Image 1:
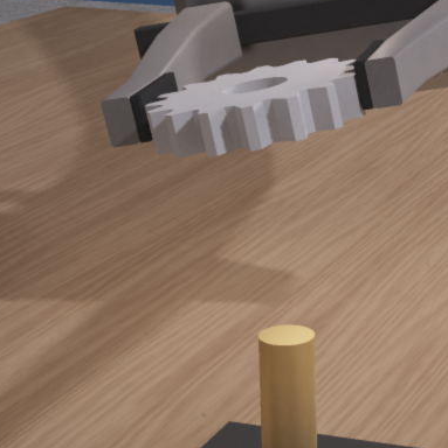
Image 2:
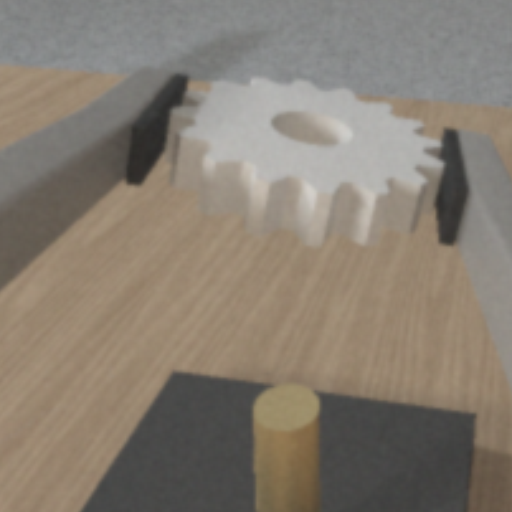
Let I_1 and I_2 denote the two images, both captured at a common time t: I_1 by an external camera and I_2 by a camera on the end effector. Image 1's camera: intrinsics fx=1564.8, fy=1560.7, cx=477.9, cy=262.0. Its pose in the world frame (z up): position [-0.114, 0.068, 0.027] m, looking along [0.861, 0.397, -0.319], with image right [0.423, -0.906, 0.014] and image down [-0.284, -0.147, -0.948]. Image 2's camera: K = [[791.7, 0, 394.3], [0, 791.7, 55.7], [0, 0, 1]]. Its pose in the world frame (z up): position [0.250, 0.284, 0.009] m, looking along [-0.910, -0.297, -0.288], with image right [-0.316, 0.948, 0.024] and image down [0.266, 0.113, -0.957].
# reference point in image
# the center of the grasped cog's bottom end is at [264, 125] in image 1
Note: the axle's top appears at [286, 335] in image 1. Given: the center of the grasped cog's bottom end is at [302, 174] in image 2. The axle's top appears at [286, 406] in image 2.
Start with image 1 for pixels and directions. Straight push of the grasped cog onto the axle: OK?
No. Tilt the grasped cog's back end 10 degrees right and 2 degrees to the near side, pivoting on its bottom. Move the grasped cog 3 mm right. Then push it straight on.
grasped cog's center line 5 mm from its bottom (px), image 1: [258, 101]
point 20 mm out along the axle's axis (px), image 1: [284, 243]
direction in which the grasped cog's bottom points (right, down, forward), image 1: [0.17, 0.94, 0.30]
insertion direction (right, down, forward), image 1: [-0.01, 0.95, 0.32]
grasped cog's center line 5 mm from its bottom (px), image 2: [308, 146]
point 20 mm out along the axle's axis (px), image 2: [284, 309]
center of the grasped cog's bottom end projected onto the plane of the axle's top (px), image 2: [305, 402]
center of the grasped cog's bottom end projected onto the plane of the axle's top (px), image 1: [270, 336]

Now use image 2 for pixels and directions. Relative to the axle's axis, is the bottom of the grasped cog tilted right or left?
left

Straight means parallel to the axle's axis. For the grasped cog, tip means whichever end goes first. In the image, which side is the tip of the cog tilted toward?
Left
